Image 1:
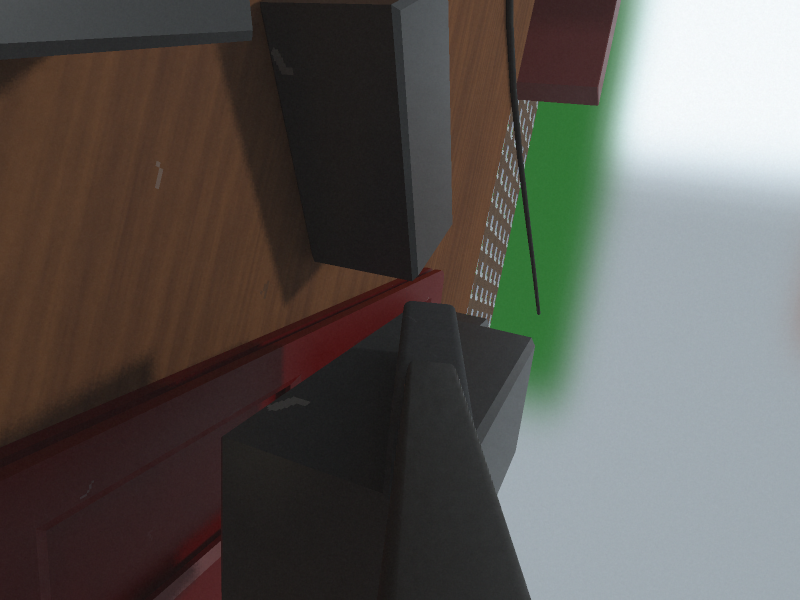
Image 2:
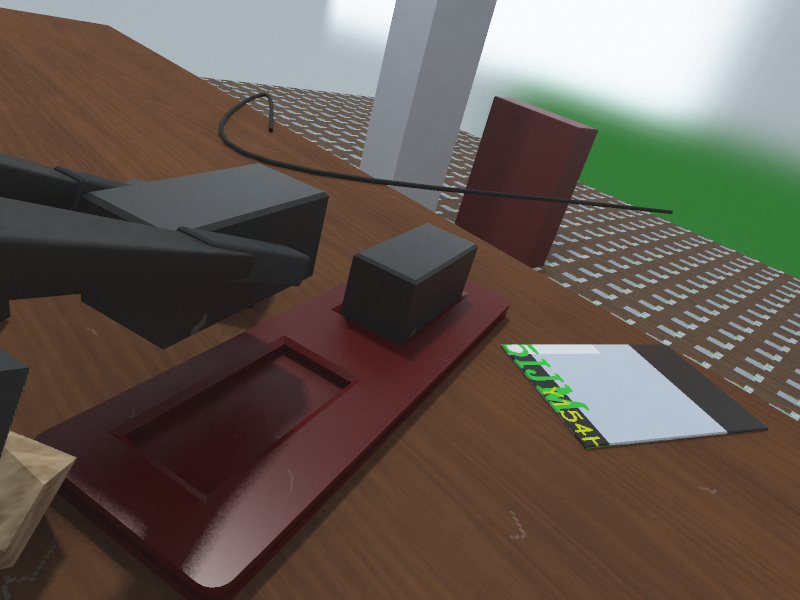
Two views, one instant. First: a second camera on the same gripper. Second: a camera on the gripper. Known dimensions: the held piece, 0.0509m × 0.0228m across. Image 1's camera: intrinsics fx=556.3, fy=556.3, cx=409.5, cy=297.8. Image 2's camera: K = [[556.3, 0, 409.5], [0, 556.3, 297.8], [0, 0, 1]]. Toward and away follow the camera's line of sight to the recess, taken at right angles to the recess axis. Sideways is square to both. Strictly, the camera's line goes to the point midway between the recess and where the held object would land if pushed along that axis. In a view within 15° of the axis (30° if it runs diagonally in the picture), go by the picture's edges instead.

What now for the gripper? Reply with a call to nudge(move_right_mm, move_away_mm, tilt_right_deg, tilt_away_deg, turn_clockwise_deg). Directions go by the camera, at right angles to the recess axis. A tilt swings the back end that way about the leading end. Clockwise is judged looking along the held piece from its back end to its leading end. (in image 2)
nudge(12.6, -15.6, -1, 0, 3)
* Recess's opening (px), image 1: x=204, y=503
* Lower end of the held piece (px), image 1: x=330, y=421
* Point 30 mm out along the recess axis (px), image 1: x=364, y=568
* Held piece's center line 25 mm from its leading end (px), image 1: x=489, y=472
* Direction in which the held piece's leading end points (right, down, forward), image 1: [-0.92, -0.21, 0.33]
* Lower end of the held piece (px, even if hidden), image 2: x=212, y=290
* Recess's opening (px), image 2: x=253, y=401
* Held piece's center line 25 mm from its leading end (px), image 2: x=223, y=192
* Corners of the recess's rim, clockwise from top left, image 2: x=123, y=431, x=284, y=340, x=352, y=379, x=206, y=491
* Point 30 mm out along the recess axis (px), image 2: x=270, y=294
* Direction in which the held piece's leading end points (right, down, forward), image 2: [-0.26, 0.85, 0.45]
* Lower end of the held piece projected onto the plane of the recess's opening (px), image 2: x=205, y=358
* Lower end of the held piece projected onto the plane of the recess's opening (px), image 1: x=222, y=388
